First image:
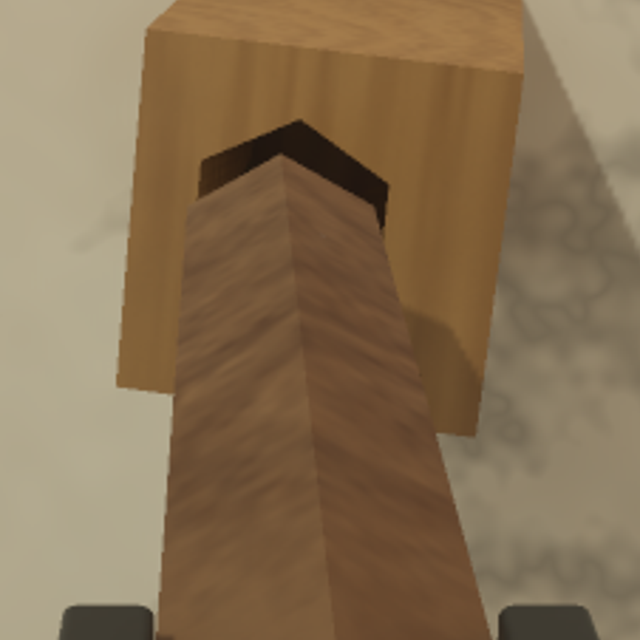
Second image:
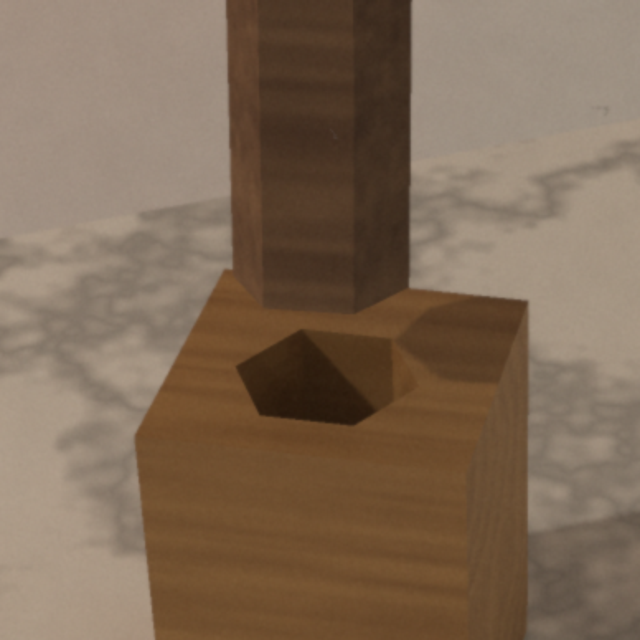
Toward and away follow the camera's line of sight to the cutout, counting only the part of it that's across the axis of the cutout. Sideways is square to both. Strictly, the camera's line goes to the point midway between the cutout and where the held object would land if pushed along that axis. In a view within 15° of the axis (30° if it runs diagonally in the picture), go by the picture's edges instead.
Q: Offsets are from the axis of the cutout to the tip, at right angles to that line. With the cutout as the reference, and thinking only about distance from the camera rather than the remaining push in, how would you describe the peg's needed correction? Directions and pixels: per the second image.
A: Closer to the camera
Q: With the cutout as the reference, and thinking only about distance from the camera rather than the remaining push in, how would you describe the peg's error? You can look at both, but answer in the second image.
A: Further from the camera than the target
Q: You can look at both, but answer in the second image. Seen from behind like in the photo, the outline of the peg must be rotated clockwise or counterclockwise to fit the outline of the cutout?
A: clockwise
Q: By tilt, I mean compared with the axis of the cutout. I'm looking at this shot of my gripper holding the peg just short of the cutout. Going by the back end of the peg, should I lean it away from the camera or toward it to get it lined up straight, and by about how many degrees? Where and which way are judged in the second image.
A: Toward the camera, 8°
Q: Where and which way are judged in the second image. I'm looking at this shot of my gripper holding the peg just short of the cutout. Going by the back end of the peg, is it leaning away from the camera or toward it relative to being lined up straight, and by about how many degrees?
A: Away from the camera, 8°
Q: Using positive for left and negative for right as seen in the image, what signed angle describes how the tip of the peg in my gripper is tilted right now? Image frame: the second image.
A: 2°
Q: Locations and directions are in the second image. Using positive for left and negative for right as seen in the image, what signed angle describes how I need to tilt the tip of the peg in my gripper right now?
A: -2°
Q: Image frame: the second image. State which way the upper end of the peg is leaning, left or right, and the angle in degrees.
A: Right, 2 degrees
